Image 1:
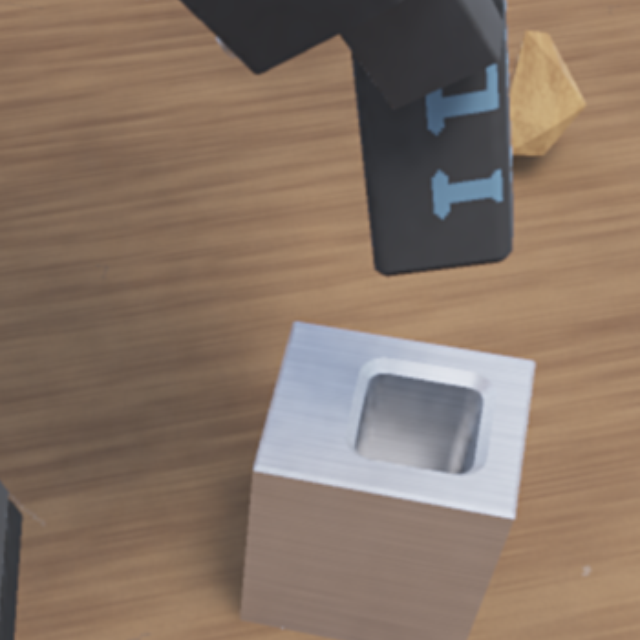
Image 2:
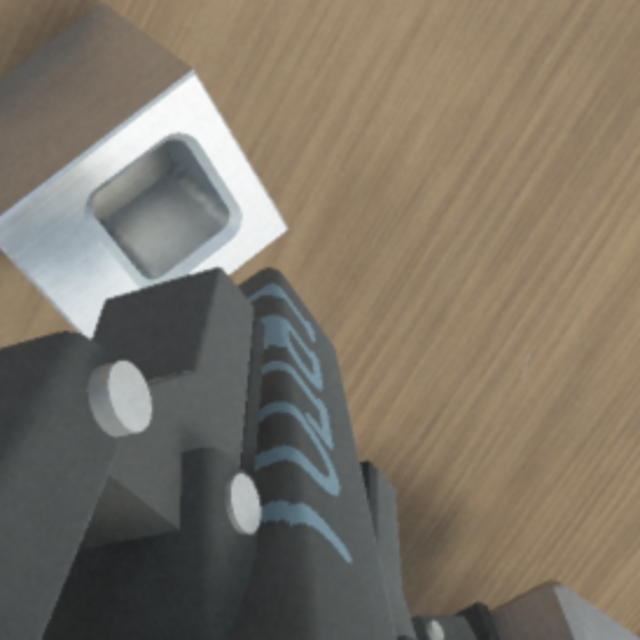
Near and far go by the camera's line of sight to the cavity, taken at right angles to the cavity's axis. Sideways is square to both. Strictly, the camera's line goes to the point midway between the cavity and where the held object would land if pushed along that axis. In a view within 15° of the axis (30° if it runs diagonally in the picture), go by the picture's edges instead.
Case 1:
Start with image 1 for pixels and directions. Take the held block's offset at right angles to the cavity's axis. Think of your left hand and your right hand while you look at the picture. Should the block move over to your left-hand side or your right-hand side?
It should move over to the right-hand side.
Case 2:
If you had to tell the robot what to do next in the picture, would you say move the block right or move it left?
I'd say move it right.
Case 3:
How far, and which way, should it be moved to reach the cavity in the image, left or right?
2.3 mm right
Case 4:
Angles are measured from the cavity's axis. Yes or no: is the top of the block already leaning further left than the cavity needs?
yes
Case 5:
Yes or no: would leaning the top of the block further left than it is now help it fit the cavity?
no
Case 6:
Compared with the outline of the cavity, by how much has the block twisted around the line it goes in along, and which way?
Anticlockwise, 3°.
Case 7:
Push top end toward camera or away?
toward
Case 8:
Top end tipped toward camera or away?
away
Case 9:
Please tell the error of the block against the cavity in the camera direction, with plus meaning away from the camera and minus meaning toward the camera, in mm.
-3.7 mm
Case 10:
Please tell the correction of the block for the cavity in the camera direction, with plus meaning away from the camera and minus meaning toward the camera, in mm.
+3.7 mm
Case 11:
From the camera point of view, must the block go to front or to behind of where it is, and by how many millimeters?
To behind, 3.7 mm
